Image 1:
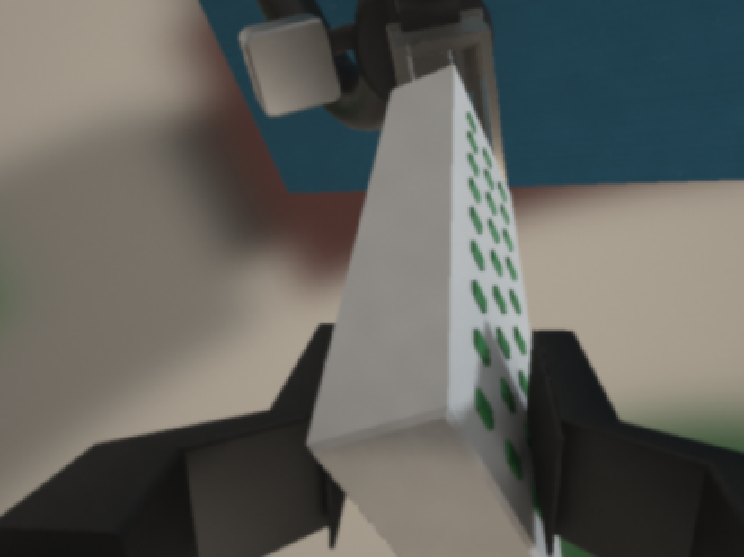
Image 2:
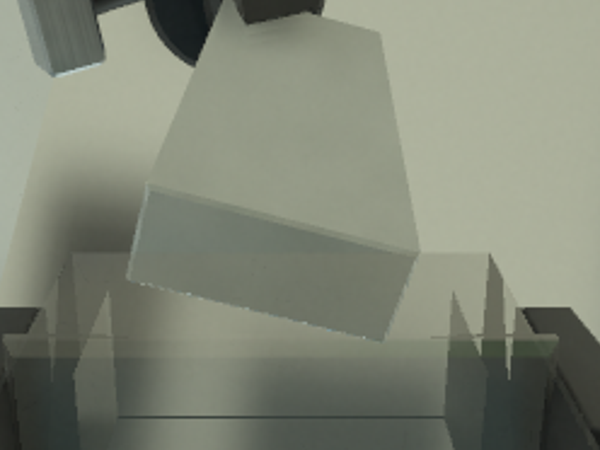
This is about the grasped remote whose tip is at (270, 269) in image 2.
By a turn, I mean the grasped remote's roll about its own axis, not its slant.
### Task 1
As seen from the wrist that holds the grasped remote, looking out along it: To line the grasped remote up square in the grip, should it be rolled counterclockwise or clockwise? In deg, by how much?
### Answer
clockwise, 24.2°

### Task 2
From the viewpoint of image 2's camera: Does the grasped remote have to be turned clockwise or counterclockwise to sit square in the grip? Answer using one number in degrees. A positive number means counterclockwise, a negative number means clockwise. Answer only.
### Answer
24.2

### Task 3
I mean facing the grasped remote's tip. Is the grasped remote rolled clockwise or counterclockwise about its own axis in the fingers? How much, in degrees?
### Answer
clockwise, 24.2°

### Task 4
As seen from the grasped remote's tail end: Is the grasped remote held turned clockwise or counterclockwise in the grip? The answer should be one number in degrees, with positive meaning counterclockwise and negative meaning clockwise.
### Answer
24.2

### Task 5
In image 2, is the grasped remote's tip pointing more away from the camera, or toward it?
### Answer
toward
